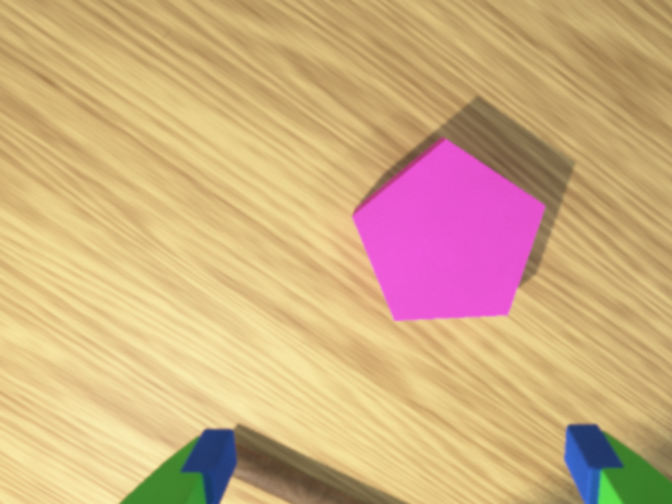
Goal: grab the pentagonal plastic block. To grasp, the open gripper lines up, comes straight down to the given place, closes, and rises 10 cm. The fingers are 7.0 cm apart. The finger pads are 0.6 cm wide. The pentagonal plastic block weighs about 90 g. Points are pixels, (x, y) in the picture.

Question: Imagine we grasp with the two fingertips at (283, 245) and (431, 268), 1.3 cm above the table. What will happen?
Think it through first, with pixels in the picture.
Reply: Way in: a finger hits the pentagonal plastic block at (443, 283).
Answer: A finger hits the pentagonal plastic block on the way in.
